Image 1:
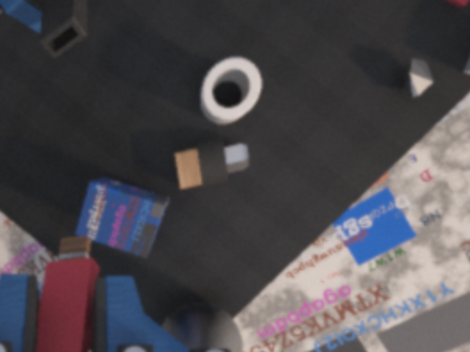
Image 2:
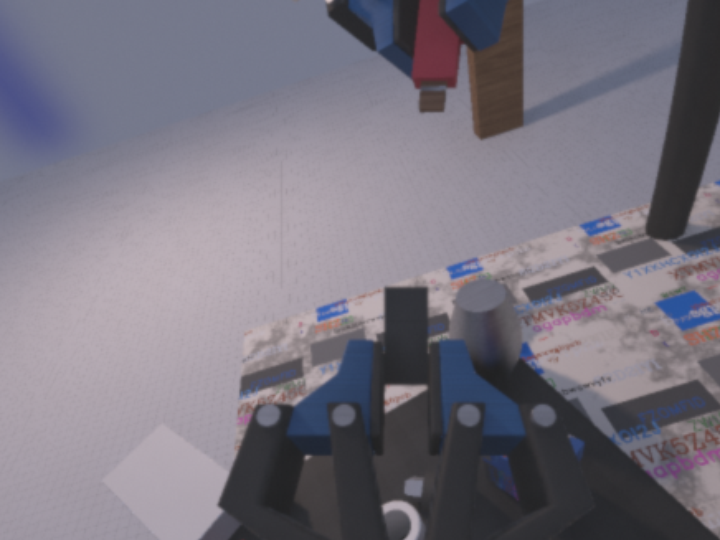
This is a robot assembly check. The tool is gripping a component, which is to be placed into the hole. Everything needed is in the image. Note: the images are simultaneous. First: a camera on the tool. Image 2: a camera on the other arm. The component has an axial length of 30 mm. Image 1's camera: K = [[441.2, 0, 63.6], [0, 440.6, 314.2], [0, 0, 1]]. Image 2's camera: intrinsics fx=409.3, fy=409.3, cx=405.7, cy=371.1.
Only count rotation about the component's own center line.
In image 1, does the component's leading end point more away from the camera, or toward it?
away
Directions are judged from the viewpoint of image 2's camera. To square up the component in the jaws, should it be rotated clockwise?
no
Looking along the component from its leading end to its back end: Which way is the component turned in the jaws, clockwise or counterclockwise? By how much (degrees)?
clockwise, 25 degrees
